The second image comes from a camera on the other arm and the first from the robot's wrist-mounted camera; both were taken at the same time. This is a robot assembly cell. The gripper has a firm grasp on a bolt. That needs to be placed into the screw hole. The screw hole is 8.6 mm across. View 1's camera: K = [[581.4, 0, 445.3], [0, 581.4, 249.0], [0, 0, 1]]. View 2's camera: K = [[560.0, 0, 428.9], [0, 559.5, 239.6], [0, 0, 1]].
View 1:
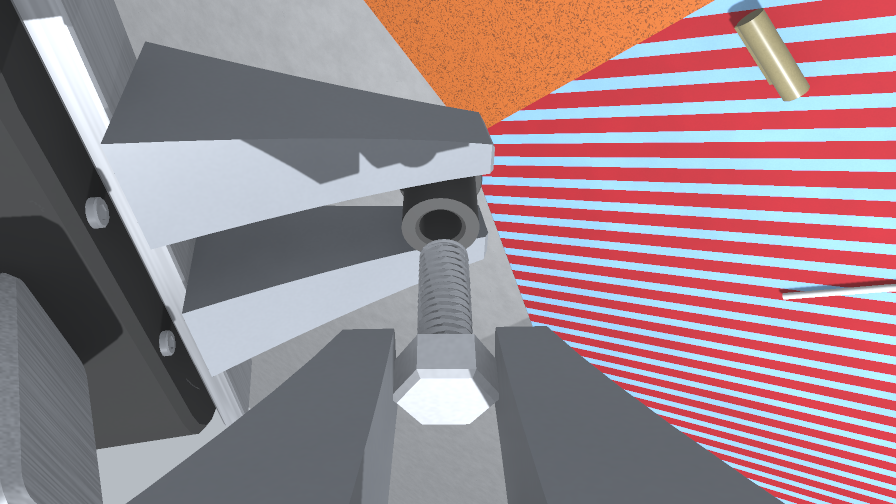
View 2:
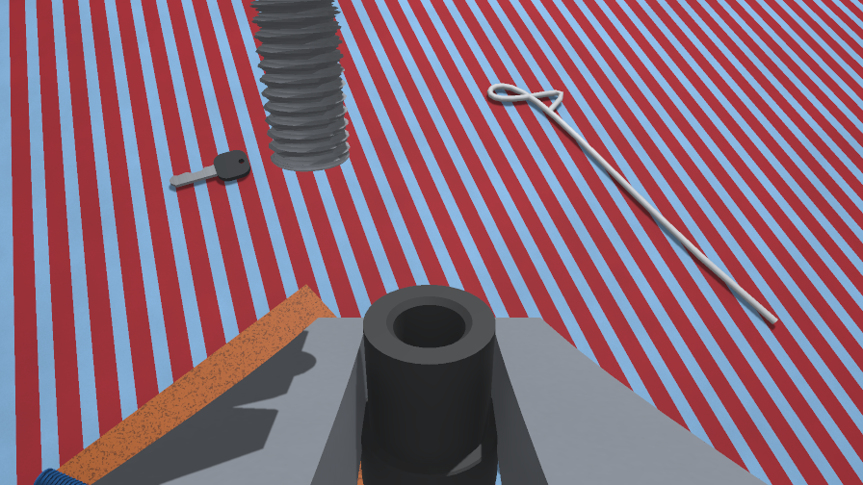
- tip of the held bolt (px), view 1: (443, 255)
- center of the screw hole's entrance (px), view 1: (440, 228)
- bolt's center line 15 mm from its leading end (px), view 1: (445, 330)
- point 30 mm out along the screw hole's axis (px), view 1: (441, 352)
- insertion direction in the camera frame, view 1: [-0.01, -0.69, 0.72]
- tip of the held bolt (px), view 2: (311, 158)
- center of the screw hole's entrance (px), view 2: (429, 320)
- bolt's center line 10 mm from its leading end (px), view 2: (300, 55)
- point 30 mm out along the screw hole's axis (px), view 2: (429, 53)
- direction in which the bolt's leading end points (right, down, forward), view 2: [0.00, 0.88, 0.47]
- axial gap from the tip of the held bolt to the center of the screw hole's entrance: 19.8 mm
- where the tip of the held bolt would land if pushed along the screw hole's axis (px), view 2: (327, 318)
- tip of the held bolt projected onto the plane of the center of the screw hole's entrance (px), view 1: (442, 180)

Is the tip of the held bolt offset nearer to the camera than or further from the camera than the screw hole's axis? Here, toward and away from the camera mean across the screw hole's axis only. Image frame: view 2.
further

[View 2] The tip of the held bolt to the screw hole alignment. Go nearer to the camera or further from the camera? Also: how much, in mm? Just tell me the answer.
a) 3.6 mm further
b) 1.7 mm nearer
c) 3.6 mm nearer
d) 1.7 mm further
b
